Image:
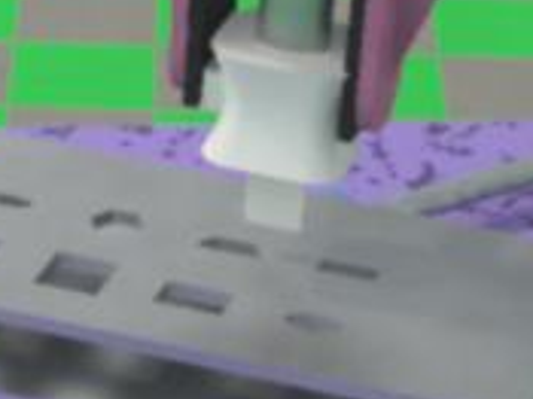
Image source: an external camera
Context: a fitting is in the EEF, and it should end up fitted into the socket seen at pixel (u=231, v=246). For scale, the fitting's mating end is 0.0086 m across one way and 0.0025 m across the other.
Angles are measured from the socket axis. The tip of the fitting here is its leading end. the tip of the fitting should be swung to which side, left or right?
right
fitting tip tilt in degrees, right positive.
-2
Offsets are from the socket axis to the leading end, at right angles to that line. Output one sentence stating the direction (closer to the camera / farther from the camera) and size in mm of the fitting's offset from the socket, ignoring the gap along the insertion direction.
The fitting is 1.5 mm closer to the camera.
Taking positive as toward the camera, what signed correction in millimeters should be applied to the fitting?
-1.5 mm
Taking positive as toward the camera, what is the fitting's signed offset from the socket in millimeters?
+1.5 mm
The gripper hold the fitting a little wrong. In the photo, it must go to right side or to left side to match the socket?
Left side
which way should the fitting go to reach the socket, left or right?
left
